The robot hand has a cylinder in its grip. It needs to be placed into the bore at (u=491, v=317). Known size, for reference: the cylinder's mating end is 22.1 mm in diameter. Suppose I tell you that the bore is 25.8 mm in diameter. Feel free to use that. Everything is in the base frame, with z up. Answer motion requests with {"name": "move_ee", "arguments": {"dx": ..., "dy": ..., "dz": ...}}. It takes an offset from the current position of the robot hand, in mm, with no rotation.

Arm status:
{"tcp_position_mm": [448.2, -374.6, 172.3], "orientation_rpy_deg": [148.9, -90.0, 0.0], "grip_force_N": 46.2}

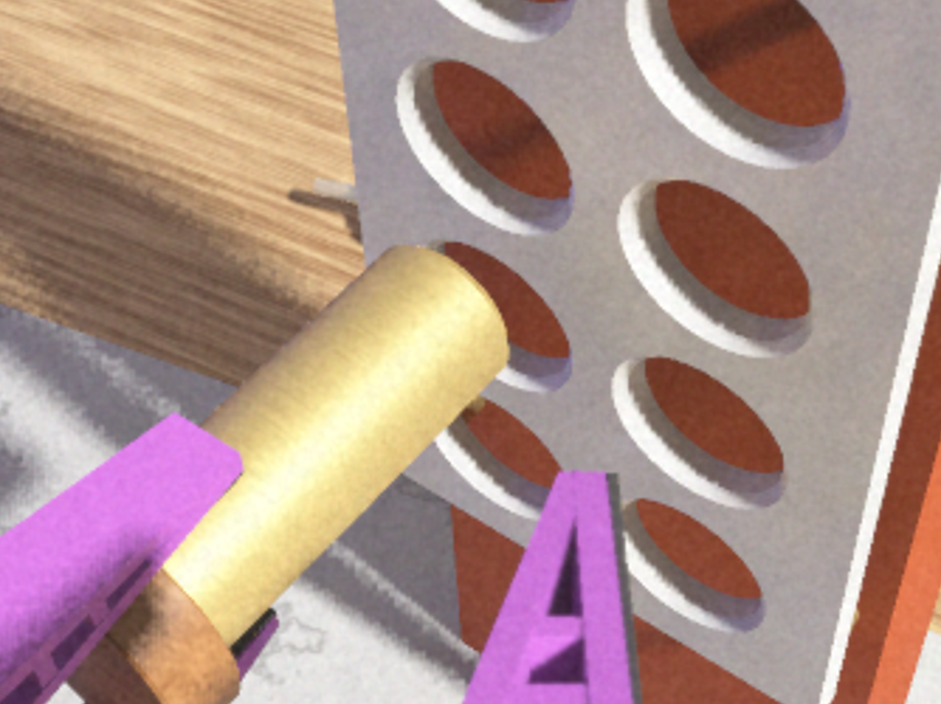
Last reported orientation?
[148.9, -90.0, 0.0]
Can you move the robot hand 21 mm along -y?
{"name": "move_ee", "arguments": {"dx": 0.0, "dy": -21.0, "dz": 0.0}}
